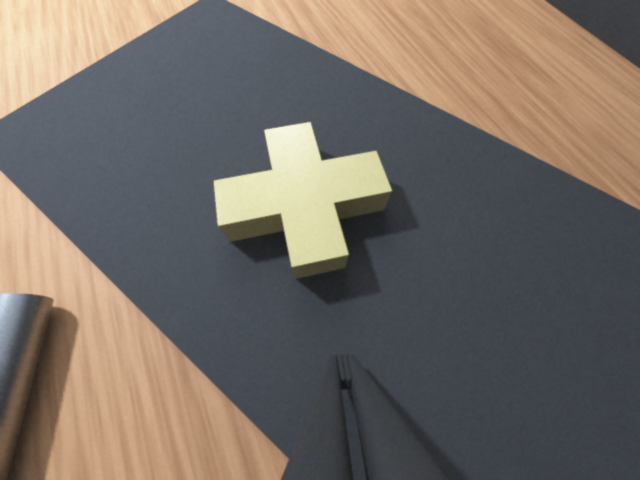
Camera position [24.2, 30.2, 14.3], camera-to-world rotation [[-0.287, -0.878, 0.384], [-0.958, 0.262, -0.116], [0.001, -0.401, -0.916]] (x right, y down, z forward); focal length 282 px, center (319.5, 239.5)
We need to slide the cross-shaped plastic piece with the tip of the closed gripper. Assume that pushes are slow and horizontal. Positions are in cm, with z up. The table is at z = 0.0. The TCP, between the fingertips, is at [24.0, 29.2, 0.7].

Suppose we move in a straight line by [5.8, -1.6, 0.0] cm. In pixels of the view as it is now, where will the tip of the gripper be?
[336, 236]

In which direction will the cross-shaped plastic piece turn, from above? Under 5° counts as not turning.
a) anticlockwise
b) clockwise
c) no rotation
a
